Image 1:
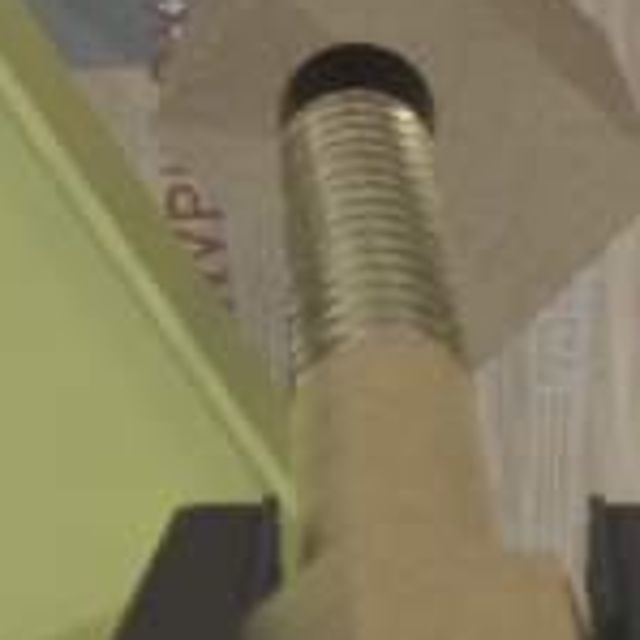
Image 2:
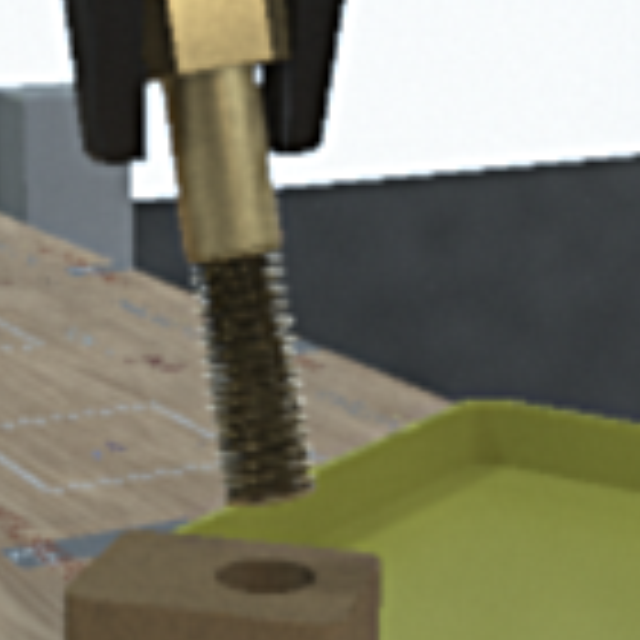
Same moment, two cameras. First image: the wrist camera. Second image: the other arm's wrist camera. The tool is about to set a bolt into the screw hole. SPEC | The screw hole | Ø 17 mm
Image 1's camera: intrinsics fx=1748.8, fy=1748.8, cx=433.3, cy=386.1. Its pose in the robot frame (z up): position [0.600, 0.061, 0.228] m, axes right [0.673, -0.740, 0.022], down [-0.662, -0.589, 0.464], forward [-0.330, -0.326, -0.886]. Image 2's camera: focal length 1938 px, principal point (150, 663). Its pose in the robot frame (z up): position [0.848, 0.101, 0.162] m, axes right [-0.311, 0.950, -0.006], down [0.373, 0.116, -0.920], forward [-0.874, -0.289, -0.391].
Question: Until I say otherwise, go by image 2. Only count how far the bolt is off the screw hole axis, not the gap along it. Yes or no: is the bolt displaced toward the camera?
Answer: Yes
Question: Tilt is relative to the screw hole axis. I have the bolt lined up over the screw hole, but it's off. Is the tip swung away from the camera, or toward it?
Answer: Toward the camera.
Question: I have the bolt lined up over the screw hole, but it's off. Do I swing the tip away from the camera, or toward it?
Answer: Away from the camera.
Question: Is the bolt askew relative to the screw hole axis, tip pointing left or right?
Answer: right
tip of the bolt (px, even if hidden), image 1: (354, 156)
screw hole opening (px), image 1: (357, 119)
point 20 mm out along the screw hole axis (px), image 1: (353, 187)
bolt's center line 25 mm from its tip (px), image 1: (372, 306)
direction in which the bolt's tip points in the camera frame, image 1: [-0.10, -0.63, 0.77]
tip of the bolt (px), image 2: (269, 497)
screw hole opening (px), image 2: (265, 576)
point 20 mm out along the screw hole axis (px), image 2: (267, 460)
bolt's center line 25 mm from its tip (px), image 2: (247, 345)
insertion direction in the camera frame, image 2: [0.01, 0.92, 0.39]
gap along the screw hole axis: 14.0 mm
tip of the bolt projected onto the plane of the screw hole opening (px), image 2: (268, 577)
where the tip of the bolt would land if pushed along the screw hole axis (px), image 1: (357, 111)
